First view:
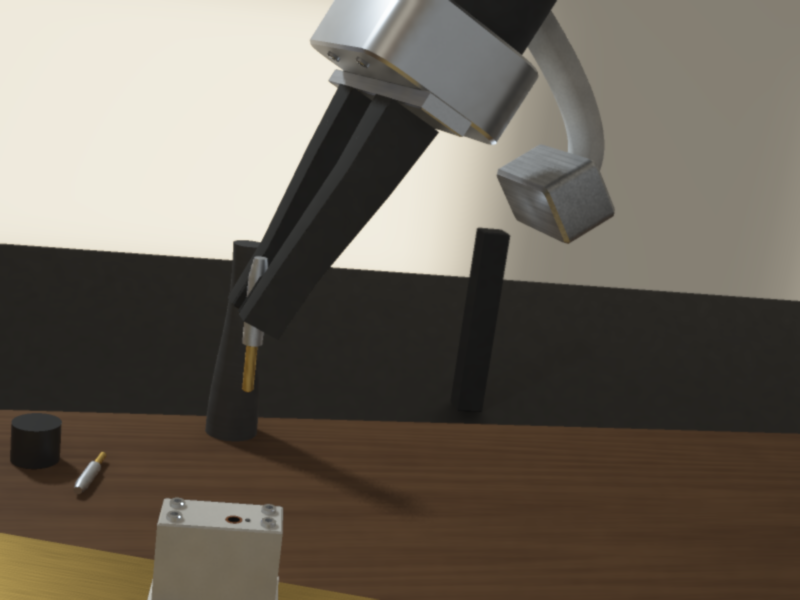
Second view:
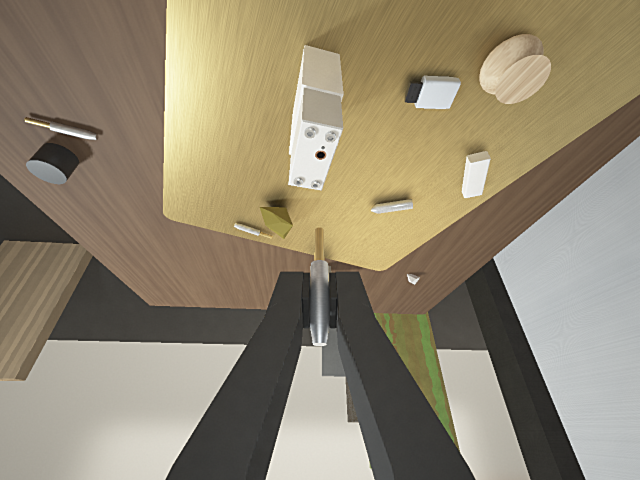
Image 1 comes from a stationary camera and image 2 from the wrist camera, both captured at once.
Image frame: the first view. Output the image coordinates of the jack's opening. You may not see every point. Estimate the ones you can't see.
[233, 519]

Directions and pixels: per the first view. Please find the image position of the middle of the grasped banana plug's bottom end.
[247, 390]

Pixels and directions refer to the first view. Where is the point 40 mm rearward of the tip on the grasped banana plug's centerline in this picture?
[258, 284]

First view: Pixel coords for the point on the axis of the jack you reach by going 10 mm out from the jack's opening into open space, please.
[236, 495]

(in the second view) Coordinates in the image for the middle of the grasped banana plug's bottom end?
[319, 229]

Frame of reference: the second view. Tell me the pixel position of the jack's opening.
[320, 155]

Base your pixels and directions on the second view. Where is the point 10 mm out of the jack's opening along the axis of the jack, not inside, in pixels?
[320, 167]

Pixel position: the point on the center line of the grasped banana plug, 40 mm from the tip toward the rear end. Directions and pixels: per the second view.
[319, 317]

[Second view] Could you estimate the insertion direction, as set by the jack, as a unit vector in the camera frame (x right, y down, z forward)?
[0.00, -0.82, 0.57]

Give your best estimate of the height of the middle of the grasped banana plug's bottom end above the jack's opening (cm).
5.13 cm

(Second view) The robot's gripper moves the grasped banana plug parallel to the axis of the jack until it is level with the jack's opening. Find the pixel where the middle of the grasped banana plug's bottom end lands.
[319, 154]

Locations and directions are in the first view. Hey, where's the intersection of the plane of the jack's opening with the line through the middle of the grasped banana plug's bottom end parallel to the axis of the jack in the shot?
[234, 518]

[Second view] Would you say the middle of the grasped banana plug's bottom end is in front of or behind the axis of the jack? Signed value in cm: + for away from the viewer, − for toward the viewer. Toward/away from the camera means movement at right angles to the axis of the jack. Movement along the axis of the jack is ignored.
-0.05

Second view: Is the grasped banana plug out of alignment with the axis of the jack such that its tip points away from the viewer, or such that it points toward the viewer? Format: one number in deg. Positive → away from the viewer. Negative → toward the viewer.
0
